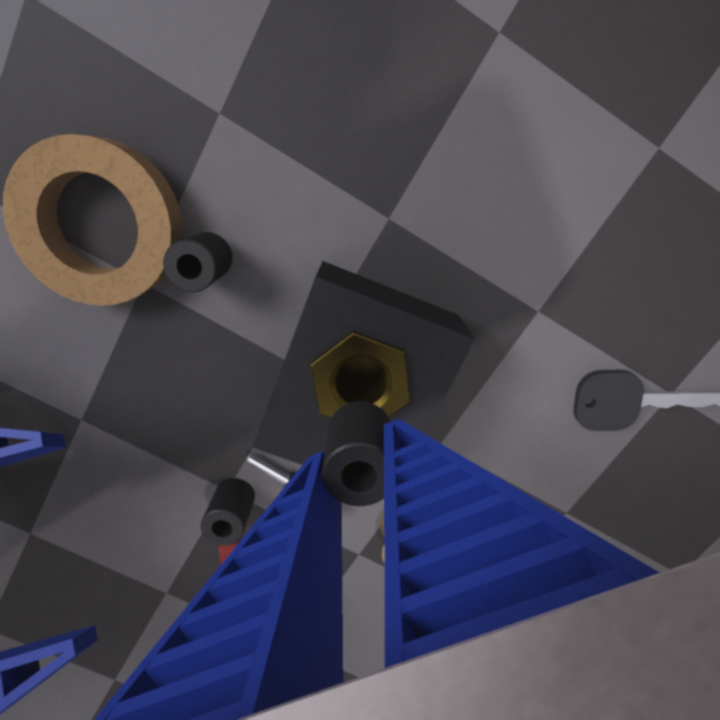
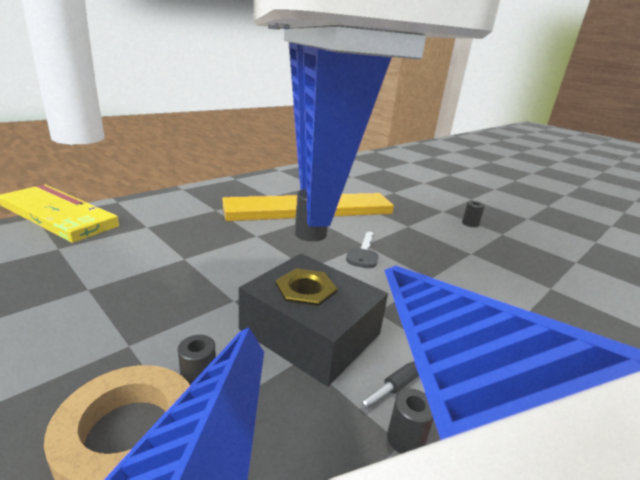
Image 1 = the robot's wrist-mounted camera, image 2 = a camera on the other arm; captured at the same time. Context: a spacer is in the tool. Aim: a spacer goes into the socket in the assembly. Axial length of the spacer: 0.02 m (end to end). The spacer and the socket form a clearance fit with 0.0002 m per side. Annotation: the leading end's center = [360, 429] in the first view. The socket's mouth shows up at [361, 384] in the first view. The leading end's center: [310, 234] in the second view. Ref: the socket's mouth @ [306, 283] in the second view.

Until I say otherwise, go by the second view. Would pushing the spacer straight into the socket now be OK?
Yes. It's lined up and straight, so guide it straight in.
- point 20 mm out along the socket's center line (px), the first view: [360, 414]
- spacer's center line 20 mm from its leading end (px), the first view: [359, 475]
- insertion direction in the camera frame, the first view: [0.01, -0.35, 0.94]
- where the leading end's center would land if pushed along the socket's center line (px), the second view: [306, 283]
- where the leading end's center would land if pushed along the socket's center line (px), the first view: [361, 384]
